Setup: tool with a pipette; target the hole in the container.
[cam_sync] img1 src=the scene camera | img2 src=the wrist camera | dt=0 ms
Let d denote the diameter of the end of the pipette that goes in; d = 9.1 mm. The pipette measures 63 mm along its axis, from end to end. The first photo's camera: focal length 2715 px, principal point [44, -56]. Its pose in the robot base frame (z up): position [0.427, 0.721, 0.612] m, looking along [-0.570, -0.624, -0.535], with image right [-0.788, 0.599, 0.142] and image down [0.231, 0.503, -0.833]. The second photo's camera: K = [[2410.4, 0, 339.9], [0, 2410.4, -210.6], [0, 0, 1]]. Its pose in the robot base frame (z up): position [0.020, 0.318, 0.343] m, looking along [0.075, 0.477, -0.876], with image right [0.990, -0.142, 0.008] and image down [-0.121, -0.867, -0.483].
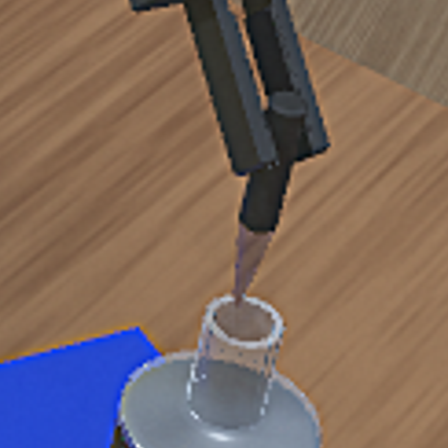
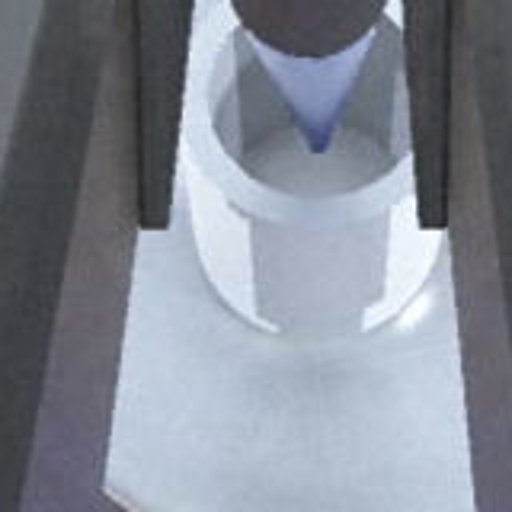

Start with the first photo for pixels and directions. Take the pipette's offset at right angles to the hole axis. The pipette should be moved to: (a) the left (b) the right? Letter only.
b

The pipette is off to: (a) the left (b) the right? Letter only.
a

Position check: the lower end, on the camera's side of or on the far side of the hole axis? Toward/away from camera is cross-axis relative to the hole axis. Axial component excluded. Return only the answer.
far side

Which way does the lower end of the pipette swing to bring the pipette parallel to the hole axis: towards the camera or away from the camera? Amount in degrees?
away, 1°

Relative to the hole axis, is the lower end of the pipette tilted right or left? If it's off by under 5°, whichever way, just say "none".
none

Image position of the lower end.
[236, 304]

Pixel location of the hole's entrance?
[244, 321]

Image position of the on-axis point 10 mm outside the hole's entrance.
[252, 290]

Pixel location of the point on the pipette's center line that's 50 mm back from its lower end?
[277, 143]

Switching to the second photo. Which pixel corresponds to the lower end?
[317, 141]

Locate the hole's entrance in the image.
[317, 93]

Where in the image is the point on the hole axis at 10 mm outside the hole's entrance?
[317, 36]

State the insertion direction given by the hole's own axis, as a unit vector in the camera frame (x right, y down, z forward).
[-0.01, 0.48, 0.88]

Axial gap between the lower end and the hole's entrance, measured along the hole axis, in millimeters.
2 mm

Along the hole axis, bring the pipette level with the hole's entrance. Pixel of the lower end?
[317, 151]

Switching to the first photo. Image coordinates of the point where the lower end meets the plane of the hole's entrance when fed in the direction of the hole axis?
[235, 310]

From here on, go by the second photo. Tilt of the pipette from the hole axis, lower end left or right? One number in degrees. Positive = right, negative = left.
+1
